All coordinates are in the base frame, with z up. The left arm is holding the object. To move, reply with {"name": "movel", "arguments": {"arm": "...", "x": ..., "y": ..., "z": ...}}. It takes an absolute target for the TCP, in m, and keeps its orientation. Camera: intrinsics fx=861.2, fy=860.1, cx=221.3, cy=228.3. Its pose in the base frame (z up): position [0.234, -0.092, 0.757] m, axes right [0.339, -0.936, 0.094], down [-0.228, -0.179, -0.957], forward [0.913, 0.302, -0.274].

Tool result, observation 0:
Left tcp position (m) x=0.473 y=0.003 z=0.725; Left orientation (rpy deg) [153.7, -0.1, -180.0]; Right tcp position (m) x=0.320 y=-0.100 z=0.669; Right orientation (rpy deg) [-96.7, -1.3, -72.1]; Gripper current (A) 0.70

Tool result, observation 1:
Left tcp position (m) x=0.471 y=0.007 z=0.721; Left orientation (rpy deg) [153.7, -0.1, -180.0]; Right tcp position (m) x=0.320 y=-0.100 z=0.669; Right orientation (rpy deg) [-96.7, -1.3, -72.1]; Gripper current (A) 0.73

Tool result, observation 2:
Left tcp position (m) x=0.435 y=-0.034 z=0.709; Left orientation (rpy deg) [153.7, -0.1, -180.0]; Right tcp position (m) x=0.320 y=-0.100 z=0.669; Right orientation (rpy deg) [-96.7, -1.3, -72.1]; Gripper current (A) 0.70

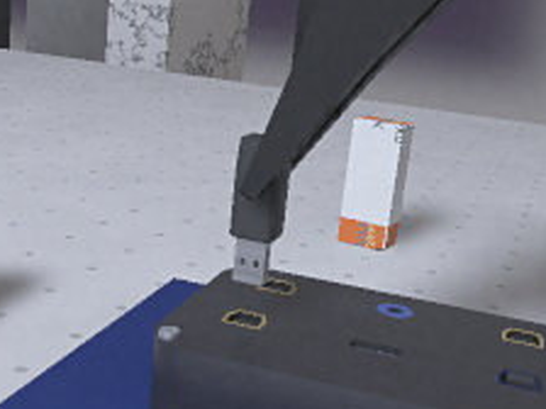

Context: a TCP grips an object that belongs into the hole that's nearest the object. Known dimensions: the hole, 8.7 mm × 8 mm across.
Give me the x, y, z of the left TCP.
x=0.435 y=-0.034 z=0.709
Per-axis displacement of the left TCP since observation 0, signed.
x=-0.038 y=-0.037 z=-0.016
